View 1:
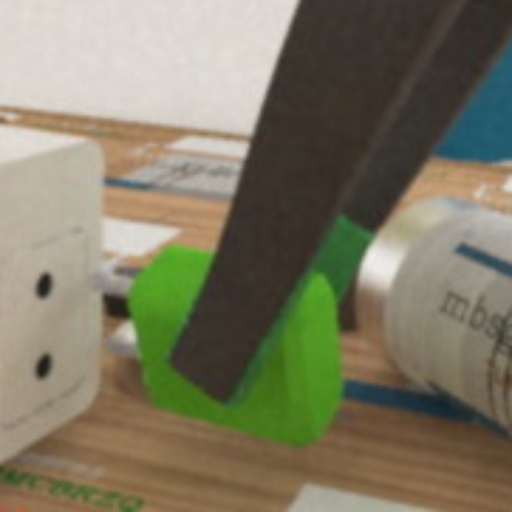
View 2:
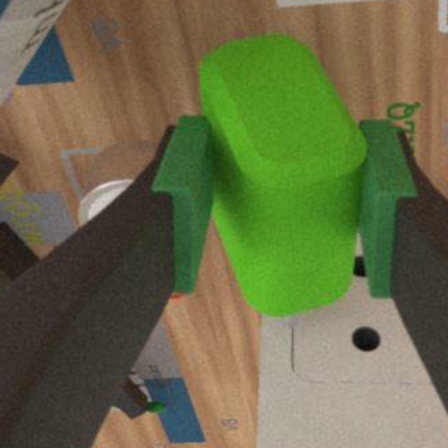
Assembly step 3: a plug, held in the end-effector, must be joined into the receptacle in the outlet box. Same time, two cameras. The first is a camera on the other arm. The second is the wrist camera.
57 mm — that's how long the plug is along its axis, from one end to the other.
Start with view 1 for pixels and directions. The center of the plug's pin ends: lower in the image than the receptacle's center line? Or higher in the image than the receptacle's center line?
Higher

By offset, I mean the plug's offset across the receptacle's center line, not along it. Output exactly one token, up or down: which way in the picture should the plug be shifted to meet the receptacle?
down

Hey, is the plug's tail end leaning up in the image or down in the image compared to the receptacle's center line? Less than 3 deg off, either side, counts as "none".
none
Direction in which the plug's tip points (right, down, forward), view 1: [-0.89, -0.15, 0.43]
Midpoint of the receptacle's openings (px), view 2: (363, 301)
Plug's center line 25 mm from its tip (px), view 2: (277, 212)
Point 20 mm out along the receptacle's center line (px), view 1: (120, 345)

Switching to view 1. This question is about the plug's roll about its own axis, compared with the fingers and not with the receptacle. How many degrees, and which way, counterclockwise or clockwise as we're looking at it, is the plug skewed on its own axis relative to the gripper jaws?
21 degrees counterclockwise

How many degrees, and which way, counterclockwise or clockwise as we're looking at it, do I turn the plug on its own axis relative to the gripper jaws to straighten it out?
21 degrees clockwise

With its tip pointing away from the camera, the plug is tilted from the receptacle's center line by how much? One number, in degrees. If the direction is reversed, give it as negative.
0
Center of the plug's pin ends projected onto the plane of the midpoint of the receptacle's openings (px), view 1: (94, 310)

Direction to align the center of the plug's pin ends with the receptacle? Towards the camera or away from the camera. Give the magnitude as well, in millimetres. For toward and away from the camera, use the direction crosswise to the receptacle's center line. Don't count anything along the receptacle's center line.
18.6 mm towards

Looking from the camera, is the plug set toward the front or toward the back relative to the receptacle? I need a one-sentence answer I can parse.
It is set toward the back.
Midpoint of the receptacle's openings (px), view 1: (44, 326)
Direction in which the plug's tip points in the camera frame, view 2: [-0.02, 0.74, 0.68]
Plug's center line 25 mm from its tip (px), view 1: (193, 334)

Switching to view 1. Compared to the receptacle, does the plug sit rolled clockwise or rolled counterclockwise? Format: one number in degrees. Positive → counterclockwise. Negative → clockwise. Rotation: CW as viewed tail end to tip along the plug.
21
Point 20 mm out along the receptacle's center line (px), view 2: (371, 244)
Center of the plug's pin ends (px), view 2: (276, 285)
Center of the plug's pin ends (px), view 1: (101, 312)
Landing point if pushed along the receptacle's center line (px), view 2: (276, 290)

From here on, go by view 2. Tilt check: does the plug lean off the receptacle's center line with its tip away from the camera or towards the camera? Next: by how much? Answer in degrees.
0 deg

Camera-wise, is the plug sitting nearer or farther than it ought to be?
farther
